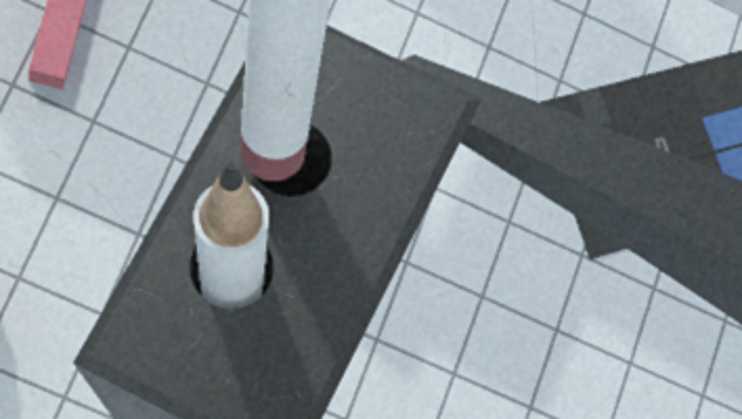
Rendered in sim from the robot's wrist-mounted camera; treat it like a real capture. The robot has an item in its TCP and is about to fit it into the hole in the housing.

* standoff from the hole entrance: 4.7 mm
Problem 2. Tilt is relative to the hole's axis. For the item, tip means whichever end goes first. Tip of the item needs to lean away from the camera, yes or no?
Yes
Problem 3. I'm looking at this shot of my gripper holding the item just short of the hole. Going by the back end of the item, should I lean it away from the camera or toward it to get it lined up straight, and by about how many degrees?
Toward the camera, 8°
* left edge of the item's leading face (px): (246, 151)
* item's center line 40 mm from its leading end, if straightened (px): (280, 54)
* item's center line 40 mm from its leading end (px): (287, 19)
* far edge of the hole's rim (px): (295, 119)
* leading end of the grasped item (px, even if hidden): (272, 154)
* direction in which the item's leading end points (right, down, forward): [-0.07, 0.40, 0.91]
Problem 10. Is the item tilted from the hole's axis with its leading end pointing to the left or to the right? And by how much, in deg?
0 degrees
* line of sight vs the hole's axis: 20 degrees
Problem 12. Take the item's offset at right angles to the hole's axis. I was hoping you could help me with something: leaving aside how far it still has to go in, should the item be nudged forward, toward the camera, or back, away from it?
back
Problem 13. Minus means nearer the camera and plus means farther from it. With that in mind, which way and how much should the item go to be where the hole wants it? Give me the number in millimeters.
+1.4 mm
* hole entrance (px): (291, 157)
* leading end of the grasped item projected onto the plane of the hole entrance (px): (271, 163)
